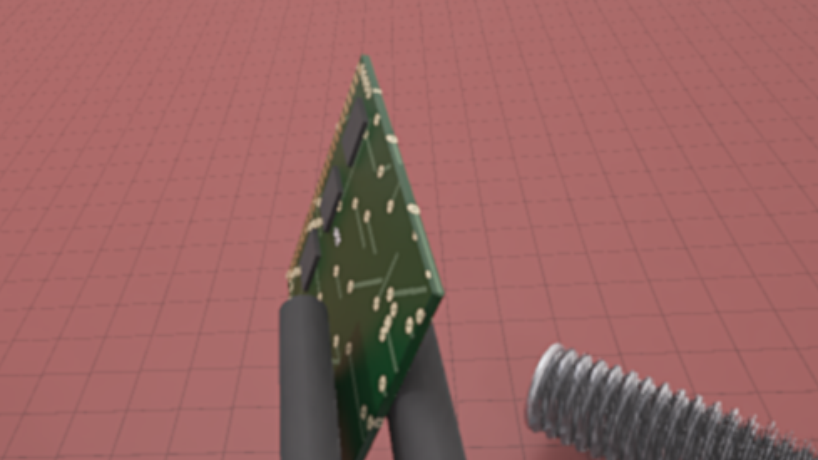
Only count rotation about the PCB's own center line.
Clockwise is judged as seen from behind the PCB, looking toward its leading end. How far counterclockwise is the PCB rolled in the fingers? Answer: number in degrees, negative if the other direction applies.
-18
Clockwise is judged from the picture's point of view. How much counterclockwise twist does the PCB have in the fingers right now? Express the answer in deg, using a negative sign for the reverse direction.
-18
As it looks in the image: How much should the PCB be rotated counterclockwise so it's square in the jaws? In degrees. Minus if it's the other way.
+18
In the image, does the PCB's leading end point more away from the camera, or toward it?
away
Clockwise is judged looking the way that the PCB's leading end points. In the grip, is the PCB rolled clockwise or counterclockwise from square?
clockwise
